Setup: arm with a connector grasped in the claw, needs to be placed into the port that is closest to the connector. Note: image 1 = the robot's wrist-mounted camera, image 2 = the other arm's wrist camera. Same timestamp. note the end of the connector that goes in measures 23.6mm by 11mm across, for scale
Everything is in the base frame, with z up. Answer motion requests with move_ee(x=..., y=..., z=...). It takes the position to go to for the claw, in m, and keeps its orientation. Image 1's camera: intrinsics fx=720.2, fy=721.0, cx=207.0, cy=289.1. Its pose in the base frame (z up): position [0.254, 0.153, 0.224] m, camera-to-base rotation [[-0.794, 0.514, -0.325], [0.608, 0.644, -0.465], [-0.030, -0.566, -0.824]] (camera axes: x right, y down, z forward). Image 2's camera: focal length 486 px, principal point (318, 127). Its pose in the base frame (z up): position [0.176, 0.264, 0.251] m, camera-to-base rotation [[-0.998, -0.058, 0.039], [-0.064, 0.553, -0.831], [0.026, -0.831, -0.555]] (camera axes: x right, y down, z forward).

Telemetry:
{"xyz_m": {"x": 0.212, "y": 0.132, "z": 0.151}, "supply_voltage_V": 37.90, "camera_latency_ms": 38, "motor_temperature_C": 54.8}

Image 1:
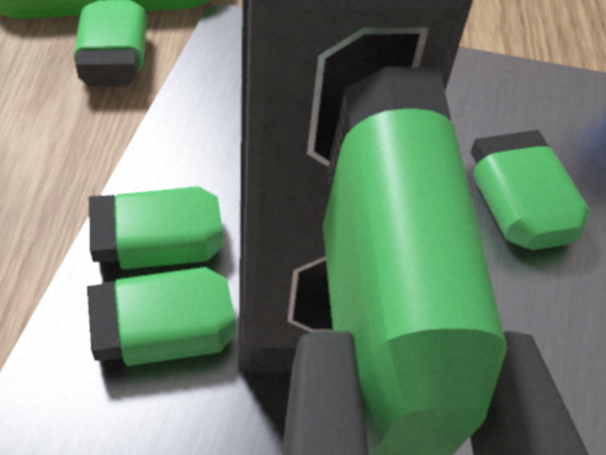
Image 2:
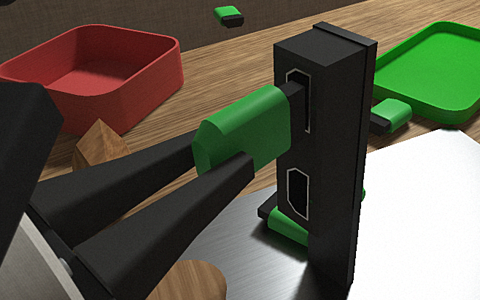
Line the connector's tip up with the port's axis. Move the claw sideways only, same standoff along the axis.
move_ee(x=0.213, y=0.131, z=0.152)
